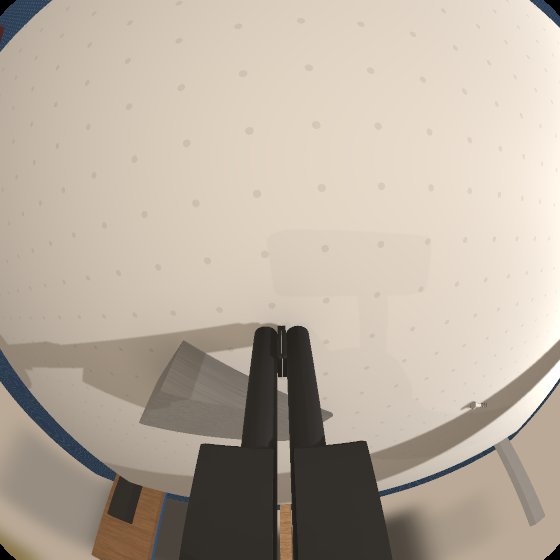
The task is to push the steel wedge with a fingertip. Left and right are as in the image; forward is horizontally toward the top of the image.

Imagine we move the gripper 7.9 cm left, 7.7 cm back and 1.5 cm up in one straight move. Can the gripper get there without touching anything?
No
